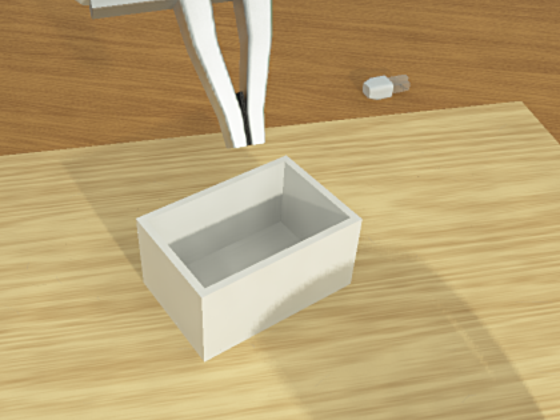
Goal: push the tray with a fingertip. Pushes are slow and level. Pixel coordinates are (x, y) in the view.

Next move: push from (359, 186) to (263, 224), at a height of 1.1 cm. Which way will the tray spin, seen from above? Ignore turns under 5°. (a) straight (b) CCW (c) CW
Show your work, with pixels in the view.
In the view, it goes mostly left.
The center of mass is at (247, 258). Projected to the push's height, it's at (247, 269).
The push's line passes above the center of mass.
Pushing left, above the center of mass, turns it counterclockwise.
Answer: b
